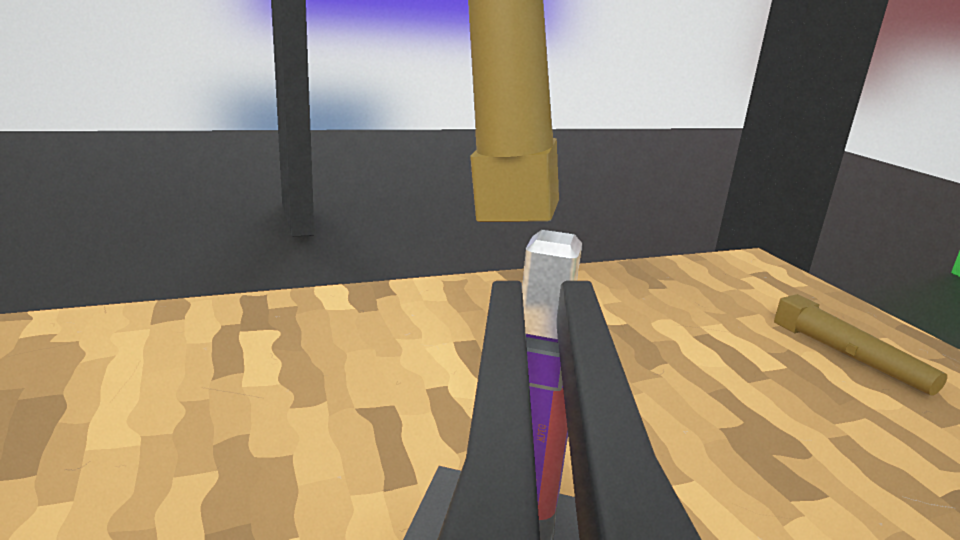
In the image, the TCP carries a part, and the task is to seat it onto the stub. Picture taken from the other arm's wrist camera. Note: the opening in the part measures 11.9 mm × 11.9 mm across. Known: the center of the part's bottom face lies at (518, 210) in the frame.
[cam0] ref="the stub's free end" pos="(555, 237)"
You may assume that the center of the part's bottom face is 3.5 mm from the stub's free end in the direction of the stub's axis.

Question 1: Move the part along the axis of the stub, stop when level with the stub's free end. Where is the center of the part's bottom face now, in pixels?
(517, 225)
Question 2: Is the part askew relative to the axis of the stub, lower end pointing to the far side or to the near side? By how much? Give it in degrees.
0 degrees
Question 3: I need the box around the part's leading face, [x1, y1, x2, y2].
[475, 199, 559, 222]
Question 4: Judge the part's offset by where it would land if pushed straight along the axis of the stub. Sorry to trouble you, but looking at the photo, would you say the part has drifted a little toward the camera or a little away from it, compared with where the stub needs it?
away
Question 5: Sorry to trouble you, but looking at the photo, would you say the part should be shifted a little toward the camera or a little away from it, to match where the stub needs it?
toward
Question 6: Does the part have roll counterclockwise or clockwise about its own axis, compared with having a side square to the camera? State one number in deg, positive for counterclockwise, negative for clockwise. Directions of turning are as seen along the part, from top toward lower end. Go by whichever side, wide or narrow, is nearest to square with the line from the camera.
-11
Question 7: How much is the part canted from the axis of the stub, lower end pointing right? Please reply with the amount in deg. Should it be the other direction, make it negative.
+9
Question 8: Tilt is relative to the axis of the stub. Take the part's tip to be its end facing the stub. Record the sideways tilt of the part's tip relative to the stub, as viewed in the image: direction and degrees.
Right, 9°
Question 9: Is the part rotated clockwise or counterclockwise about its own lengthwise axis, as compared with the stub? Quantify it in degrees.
counterclockwise, 2 degrees
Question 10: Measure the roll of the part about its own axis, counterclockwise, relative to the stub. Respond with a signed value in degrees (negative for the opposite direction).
+2
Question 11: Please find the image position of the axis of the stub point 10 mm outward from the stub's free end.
(561, 192)
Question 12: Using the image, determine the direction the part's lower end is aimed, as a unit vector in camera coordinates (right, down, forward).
[0.08, 0.92, 0.38]
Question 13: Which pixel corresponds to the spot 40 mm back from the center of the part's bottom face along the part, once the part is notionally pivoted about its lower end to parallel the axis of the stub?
(537, 15)
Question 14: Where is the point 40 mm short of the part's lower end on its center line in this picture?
(506, 15)
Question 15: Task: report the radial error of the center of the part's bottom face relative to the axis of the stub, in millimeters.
9.9 mm
